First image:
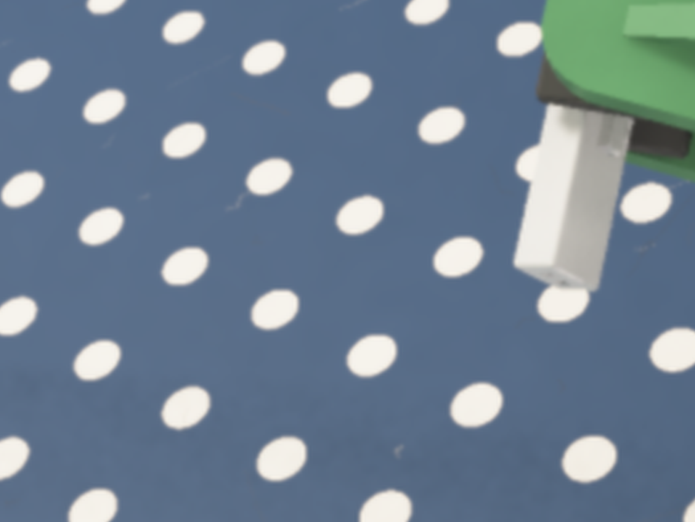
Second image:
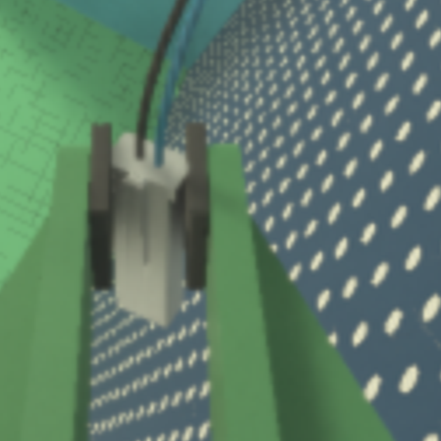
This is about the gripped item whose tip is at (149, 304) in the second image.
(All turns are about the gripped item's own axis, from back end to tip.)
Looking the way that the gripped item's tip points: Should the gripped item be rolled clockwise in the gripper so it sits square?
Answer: No
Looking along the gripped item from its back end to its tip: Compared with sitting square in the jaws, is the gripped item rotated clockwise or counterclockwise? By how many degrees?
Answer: Clockwise, 29 degrees
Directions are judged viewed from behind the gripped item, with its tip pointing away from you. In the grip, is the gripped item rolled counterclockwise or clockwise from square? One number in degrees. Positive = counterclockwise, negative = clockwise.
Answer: -29
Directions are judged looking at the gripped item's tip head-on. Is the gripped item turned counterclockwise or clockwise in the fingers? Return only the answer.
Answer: Counterclockwise
